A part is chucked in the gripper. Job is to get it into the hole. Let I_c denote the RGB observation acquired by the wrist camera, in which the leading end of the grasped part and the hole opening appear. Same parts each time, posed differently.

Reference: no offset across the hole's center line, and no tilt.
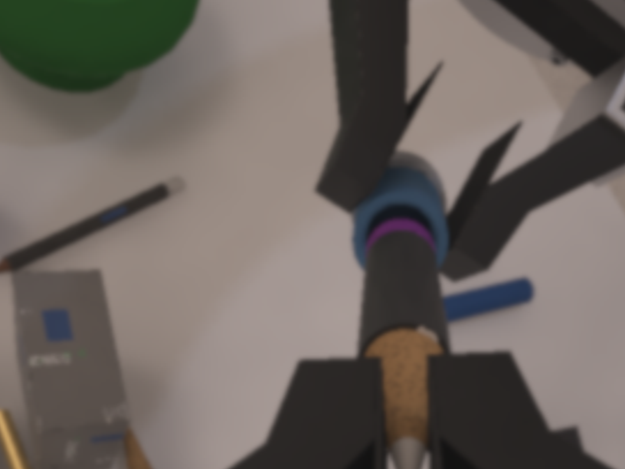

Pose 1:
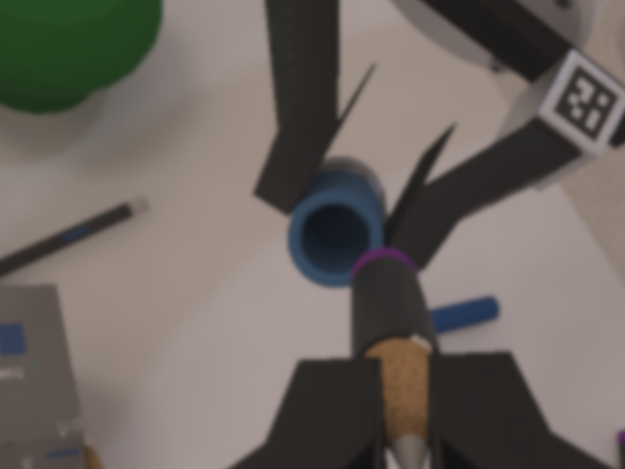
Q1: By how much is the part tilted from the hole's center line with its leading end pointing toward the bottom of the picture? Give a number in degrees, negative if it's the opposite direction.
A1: +2.2

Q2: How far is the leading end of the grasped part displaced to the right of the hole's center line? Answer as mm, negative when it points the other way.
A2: +10.2

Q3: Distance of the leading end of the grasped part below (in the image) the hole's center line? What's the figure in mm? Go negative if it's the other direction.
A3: +6.0

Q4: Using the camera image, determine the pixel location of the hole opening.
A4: (334, 241)

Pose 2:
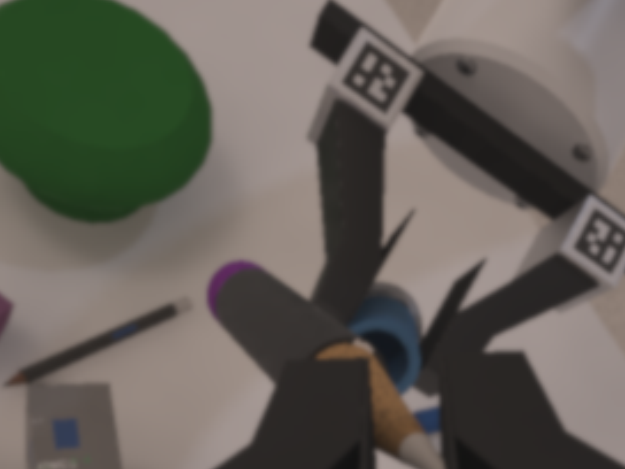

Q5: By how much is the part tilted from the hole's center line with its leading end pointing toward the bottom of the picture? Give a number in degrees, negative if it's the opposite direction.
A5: -2.1

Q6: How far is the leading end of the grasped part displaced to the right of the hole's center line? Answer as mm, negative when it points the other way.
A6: -26.5

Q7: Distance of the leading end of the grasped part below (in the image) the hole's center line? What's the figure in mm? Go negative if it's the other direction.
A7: -20.0

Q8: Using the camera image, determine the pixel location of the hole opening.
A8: (376, 362)

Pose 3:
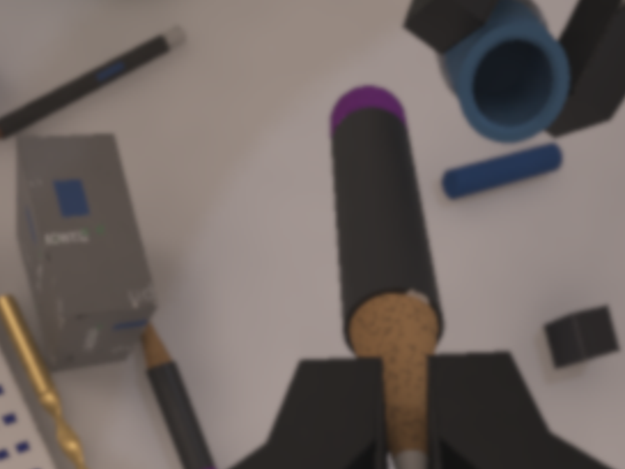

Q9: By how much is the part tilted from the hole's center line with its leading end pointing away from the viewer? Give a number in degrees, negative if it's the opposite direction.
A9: -11.1

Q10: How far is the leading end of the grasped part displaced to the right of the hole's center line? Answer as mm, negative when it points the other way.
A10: -26.6

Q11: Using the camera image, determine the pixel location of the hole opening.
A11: (513, 86)

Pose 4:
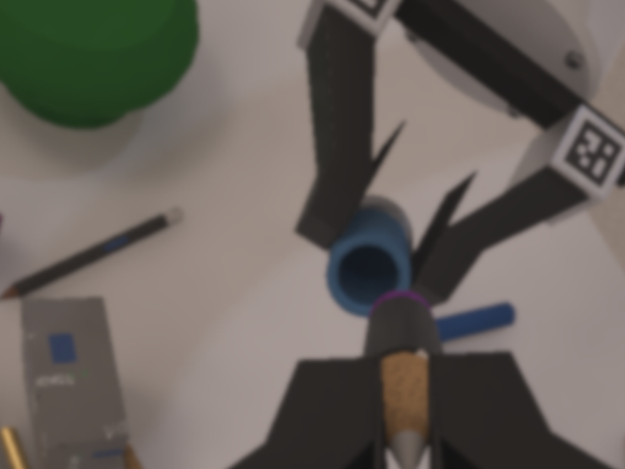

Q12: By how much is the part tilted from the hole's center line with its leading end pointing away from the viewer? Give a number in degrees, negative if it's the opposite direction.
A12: +9.3

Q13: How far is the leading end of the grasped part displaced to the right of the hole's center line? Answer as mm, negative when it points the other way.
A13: +7.6

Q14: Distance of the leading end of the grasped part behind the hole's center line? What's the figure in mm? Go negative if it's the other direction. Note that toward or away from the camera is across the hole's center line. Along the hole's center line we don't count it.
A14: +1.4

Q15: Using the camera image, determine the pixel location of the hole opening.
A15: (368, 277)

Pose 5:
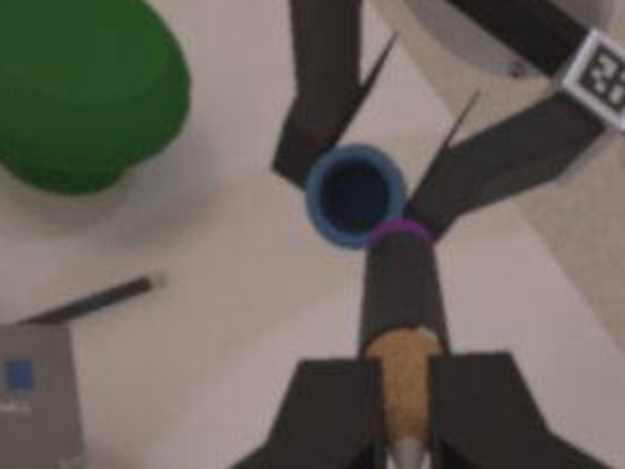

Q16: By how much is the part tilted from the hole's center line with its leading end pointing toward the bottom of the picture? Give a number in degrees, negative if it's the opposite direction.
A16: -11.9

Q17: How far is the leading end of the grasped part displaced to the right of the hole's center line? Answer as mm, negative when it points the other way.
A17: +9.2

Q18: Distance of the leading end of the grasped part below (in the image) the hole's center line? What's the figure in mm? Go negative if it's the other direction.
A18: +10.3

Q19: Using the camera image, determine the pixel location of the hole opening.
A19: (354, 198)

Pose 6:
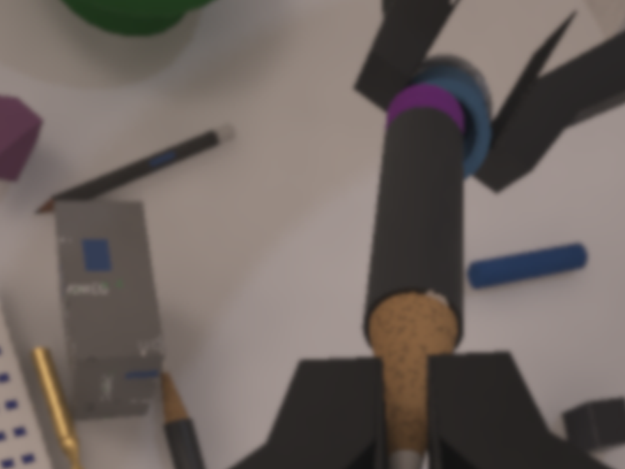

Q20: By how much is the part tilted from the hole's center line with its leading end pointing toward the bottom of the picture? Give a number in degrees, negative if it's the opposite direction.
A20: -18.6

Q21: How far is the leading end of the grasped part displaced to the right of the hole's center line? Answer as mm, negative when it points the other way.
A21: -2.4

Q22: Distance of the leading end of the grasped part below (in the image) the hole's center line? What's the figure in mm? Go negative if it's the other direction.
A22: -4.8

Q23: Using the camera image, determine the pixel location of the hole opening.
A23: (439, 135)
